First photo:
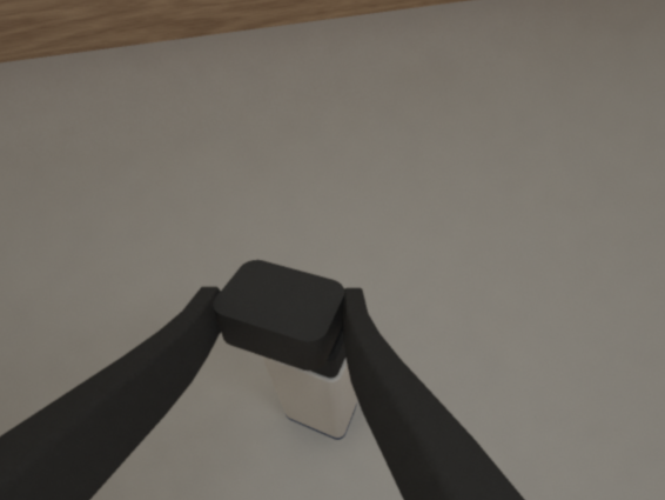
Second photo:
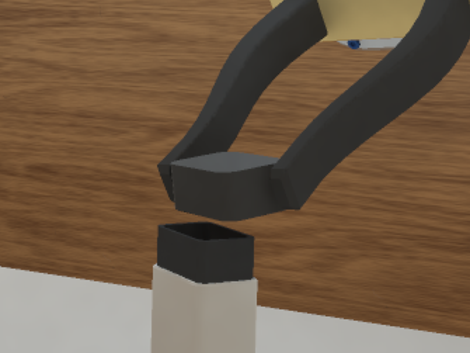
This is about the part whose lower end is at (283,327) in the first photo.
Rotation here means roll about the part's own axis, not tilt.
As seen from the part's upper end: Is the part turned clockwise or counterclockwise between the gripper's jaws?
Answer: clockwise
